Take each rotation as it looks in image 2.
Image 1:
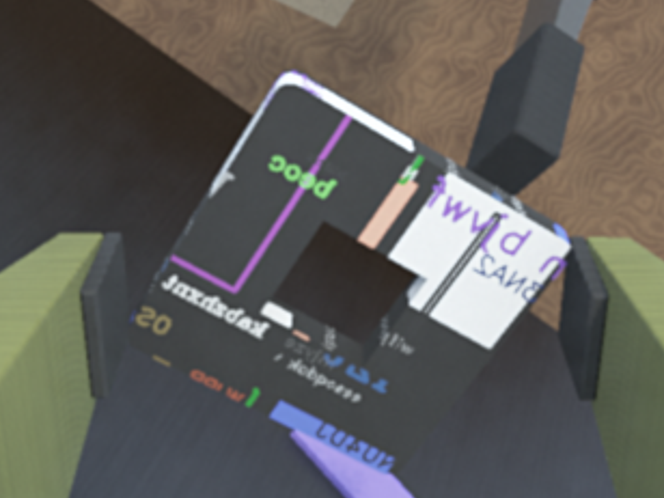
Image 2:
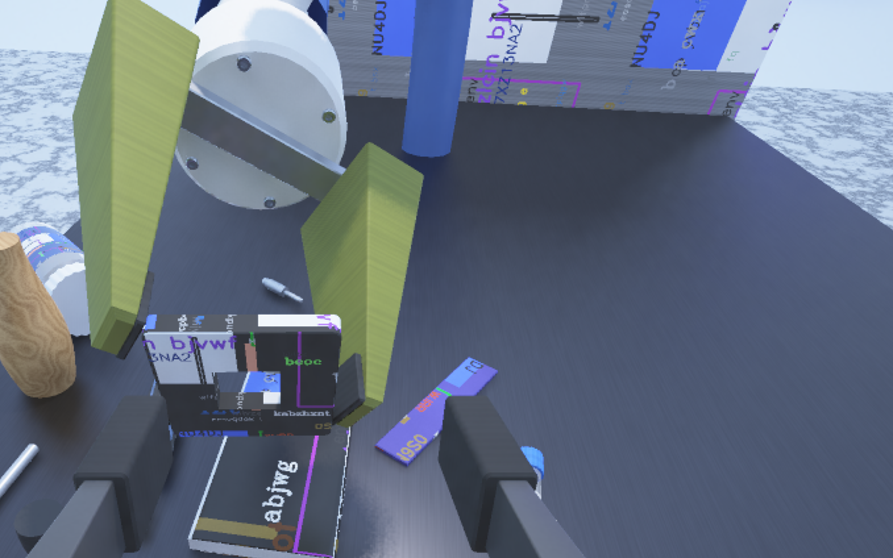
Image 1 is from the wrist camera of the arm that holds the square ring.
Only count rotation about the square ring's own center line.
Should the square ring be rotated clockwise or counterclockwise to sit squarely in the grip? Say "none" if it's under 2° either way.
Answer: Clockwise
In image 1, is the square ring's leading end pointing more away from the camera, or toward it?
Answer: Away
